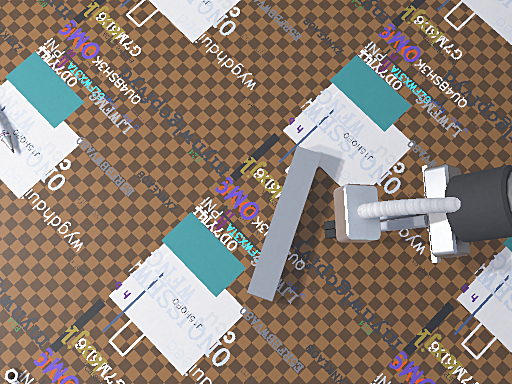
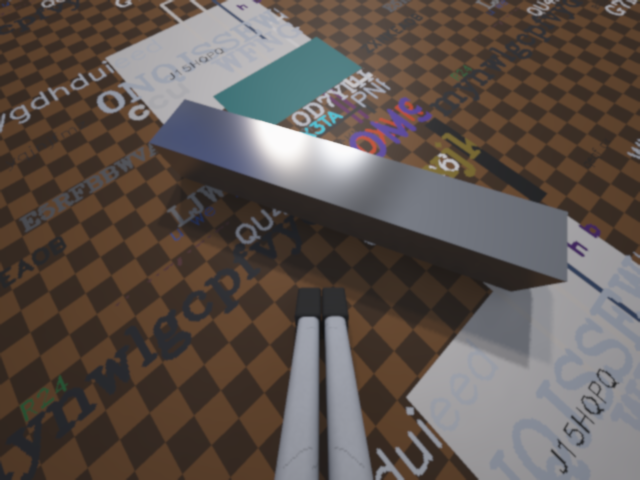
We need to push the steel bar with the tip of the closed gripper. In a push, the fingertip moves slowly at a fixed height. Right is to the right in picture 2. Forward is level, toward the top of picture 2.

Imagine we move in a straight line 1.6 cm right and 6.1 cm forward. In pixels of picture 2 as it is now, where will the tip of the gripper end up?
[353, 173]

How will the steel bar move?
It slides, and turns counterclockwise by about 20° (seen from above).

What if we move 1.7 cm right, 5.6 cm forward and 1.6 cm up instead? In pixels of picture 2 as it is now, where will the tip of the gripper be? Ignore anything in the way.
[360, 160]
